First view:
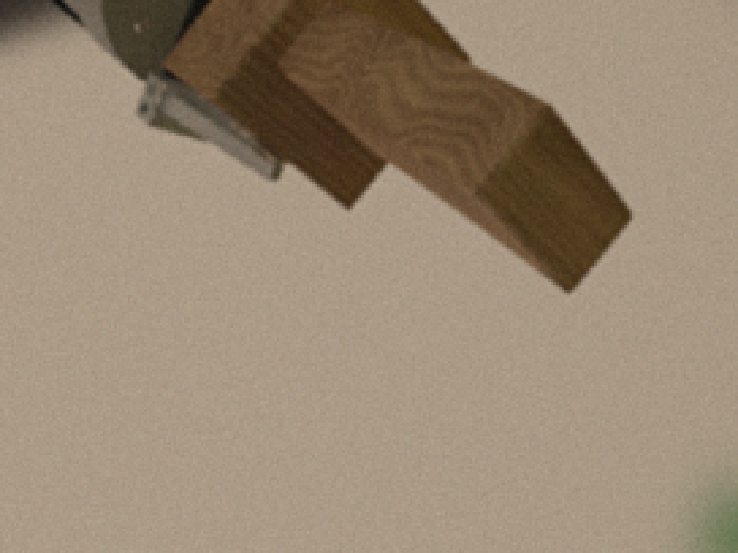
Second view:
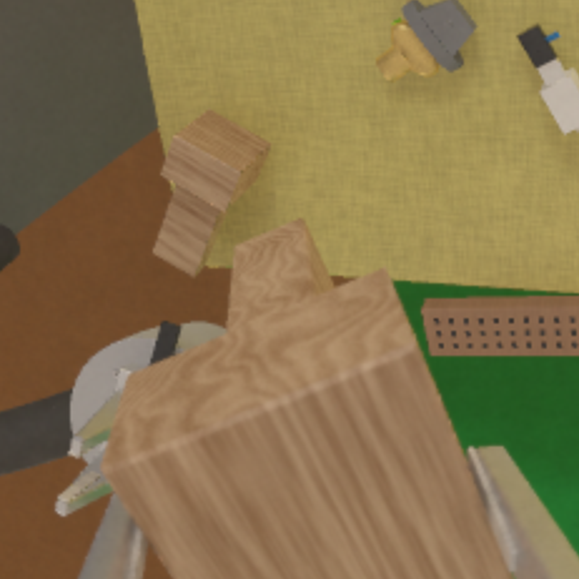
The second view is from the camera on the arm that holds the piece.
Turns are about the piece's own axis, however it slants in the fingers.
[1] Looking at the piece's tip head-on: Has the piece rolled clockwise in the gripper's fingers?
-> yes
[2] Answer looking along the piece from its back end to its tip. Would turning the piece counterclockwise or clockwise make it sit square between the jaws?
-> clockwise
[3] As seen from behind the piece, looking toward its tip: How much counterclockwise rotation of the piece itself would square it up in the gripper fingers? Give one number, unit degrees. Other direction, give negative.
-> -19
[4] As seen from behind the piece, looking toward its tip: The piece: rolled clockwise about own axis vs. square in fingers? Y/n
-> no
